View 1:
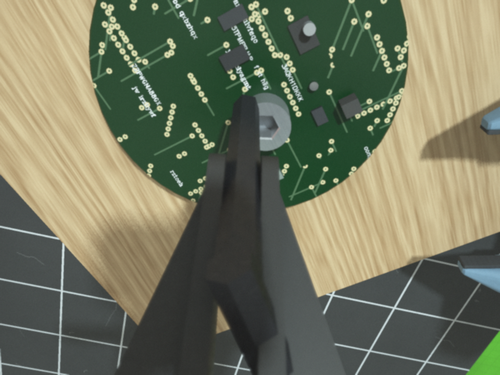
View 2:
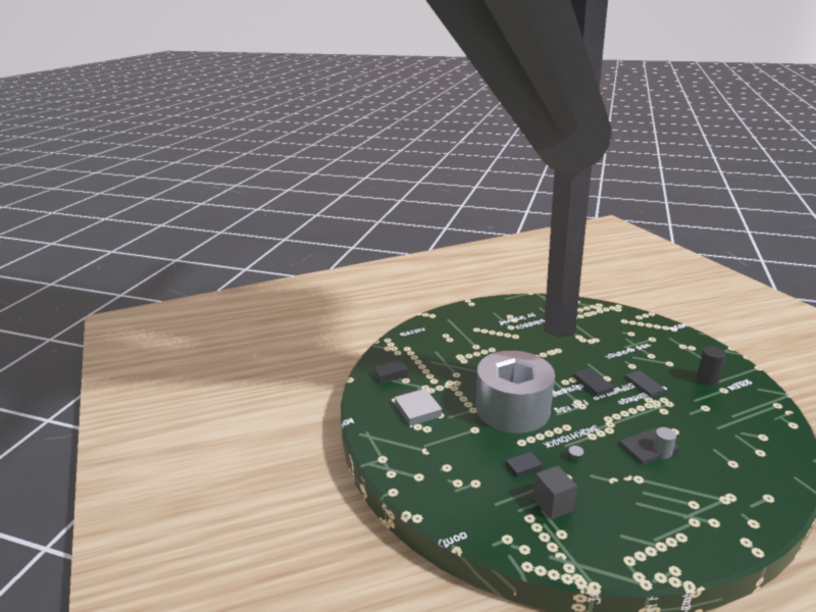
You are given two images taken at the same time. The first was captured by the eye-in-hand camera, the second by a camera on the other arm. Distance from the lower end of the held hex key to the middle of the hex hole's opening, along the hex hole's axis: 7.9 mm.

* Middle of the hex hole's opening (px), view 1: (265, 127)
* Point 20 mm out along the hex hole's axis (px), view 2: (522, 295)
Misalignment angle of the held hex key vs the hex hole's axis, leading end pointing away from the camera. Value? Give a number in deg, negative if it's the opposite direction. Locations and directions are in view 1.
-2.0
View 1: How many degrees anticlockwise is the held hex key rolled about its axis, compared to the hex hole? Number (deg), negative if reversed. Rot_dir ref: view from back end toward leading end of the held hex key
-10.7
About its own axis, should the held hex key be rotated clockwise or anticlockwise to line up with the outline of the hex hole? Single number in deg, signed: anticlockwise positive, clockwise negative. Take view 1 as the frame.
10.7
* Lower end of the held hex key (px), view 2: (559, 329)
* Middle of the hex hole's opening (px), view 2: (515, 371)
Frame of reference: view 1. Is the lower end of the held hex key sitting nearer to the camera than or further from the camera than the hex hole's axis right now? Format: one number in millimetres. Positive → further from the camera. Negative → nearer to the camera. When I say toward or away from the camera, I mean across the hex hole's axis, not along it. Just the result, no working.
-10
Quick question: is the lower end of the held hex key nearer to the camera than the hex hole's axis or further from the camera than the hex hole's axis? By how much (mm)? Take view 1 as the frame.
Nearer, 10 mm
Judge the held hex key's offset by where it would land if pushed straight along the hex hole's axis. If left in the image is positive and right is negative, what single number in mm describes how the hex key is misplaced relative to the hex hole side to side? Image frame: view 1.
+7 mm
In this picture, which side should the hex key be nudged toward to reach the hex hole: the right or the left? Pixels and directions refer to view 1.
It should be nudged toward the right.
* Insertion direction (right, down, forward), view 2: [0.01, 0.88, 0.48]
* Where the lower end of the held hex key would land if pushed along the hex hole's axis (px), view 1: (247, 98)
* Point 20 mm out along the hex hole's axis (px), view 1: (266, 151)
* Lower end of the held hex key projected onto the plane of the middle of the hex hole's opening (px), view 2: (556, 357)
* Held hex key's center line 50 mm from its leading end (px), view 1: (242, 186)
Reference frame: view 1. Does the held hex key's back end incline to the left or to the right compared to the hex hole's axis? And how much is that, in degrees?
Right, 0.8 degrees
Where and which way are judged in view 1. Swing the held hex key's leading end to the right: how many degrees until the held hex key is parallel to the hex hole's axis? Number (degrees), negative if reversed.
0.8
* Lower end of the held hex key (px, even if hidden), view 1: (246, 105)
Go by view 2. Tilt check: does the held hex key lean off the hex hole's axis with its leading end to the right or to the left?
Right
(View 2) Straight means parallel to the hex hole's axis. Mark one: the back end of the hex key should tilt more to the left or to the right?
right
